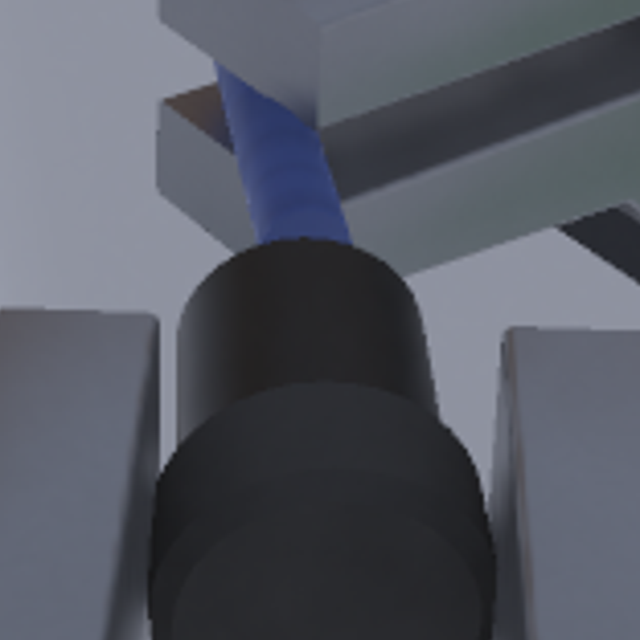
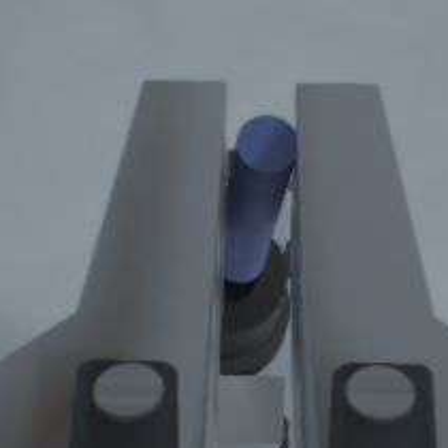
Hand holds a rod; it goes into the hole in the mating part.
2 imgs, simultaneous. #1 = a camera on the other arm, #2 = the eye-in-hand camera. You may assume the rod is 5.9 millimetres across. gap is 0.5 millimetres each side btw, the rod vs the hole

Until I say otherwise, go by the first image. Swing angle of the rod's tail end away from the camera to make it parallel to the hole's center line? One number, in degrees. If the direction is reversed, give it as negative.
-3
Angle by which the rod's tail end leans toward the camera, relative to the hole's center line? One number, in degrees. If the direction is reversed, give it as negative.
-3
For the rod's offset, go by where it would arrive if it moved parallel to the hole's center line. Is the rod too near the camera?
No
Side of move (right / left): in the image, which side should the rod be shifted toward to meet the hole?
Left
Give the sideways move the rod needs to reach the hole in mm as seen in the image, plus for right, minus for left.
-0.9 mm
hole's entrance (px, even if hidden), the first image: (300, 339)
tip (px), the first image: (306, 251)
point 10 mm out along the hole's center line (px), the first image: (291, 250)
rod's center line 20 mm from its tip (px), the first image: (269, 117)
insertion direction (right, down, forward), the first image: [0.09, 0.47, -0.88]
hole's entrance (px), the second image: (228, 274)
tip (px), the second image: (239, 257)
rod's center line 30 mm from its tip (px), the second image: (267, 147)
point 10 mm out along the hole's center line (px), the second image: (230, 251)
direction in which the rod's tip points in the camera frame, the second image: [-0.13, 0.52, 0.84]
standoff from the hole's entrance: 11.5 mm
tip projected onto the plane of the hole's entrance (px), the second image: (236, 282)
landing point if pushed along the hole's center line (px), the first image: (317, 353)
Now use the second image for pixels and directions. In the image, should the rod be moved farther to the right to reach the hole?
No
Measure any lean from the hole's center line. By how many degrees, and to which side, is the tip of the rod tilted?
3° to the left
